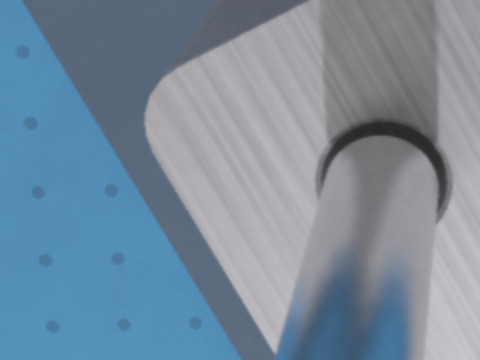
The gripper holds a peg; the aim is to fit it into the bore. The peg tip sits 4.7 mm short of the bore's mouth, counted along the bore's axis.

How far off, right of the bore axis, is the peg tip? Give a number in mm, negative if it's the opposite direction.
-0.2
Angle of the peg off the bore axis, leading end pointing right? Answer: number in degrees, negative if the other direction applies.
0.0
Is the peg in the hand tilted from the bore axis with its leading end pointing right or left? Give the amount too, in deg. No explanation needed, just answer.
0.0 degrees
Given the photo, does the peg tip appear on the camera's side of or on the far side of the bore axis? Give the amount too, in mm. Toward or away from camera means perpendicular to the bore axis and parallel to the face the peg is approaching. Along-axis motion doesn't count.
0.9 mm to the camera's side
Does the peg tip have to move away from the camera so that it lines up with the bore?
yes
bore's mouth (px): (383, 183)
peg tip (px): (381, 189)
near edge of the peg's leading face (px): (391, 136)
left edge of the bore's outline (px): (321, 172)
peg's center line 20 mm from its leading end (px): (370, 249)
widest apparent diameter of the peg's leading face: 114 px
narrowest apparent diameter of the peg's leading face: 106 px
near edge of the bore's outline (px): (394, 124)
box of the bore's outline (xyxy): [320, 123, 447, 241]
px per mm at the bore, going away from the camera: 6.7
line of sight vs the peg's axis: 22.2 degrees
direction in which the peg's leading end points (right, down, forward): [0.00, -0.24, 0.97]
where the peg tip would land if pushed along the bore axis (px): (383, 177)
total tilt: 0.0 degrees
